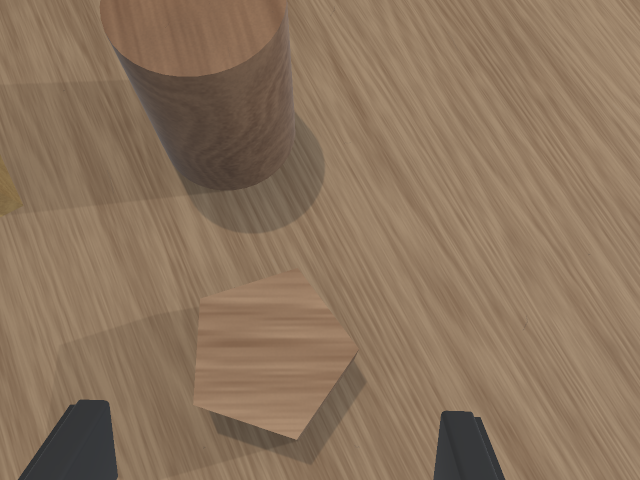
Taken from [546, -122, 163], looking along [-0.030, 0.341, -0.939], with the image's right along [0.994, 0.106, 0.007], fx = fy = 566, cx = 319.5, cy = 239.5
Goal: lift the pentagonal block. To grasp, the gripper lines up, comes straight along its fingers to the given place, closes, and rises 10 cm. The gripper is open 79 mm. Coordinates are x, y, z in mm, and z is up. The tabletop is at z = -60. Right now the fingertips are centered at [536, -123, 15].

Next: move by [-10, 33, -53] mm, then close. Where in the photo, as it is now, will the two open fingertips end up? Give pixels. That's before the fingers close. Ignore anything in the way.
[158, 340] and [381, 347]

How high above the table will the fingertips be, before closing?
22 mm

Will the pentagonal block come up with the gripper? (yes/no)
yes
